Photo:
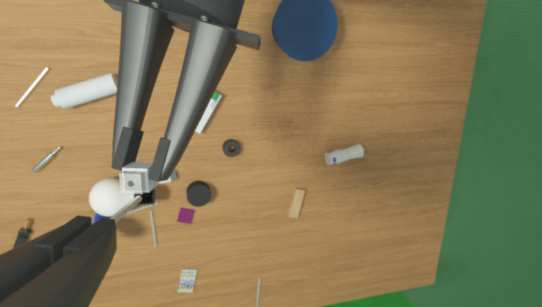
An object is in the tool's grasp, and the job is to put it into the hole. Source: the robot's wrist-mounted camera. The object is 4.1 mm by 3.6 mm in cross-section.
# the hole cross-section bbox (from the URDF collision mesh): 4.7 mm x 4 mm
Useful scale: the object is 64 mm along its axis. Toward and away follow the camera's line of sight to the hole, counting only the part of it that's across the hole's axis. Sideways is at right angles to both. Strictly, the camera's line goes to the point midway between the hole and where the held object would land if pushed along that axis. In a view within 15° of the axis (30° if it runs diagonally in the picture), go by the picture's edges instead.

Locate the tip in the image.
(139, 198)
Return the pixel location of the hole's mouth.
(130, 183)
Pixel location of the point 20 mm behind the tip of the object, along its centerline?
(124, 210)
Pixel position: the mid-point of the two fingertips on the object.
(96, 234)
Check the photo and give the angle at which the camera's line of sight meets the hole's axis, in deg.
31
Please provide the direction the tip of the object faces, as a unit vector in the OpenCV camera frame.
[0.03, -0.24, 0.97]
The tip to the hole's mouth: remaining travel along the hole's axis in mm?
5.3 mm
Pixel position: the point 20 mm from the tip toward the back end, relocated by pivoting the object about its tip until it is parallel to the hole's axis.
(124, 210)
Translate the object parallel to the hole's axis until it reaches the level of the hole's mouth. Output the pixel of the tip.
(142, 195)
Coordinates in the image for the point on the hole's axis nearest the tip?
(126, 186)
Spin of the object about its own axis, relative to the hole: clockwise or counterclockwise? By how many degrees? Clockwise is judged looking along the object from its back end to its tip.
Hard to tell from this view: somewhere between 39° clockwise and 1° counterclockwise. I'd look again from closer, or from another side.
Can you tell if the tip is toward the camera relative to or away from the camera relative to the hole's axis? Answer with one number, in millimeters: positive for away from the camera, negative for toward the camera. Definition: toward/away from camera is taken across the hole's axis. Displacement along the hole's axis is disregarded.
-1.0
